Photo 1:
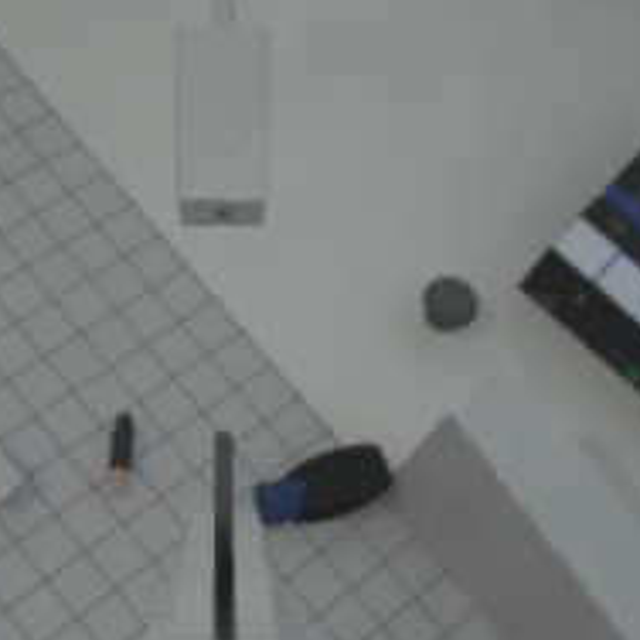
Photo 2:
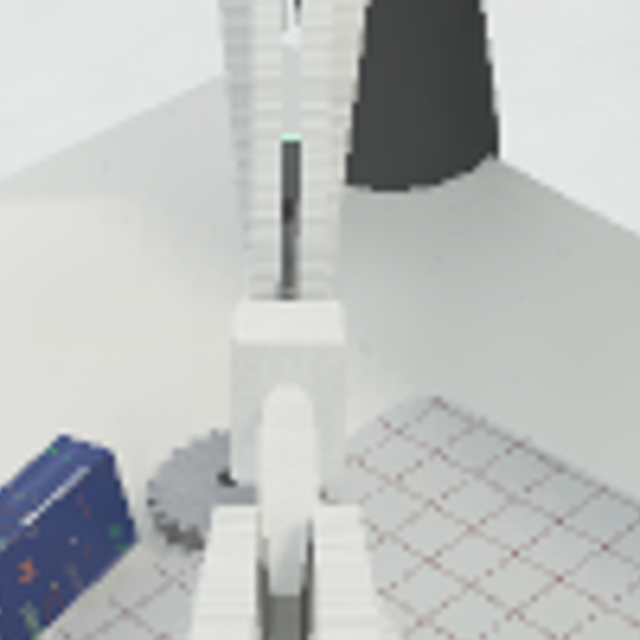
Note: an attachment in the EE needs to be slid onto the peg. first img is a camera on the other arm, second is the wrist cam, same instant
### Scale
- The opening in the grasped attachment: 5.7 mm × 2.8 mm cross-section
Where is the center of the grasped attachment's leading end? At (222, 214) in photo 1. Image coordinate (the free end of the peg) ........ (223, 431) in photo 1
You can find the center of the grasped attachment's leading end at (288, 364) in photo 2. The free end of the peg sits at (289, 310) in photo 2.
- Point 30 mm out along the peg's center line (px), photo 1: (222, 208)
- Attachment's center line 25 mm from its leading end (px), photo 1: (221, 24)
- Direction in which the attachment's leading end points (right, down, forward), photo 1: [0.01, 1.00, 0.05]
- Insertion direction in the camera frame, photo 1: [0.01, 1.00, 0.05]
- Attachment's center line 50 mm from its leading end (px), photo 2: (287, 493)
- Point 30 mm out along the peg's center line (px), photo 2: (288, 365)
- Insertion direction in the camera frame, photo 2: [0.01, -0.32, 0.95]
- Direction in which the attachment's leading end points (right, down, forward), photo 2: [0.01, -0.32, 0.95]
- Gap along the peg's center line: 29.2 mm
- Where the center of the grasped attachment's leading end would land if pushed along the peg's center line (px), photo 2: (289, 310)
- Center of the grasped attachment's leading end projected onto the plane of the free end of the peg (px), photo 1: (223, 431)

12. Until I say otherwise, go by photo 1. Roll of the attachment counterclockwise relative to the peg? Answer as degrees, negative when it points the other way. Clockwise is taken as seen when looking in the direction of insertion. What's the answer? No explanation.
0

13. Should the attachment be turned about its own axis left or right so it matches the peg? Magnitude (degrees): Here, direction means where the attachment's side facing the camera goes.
0°
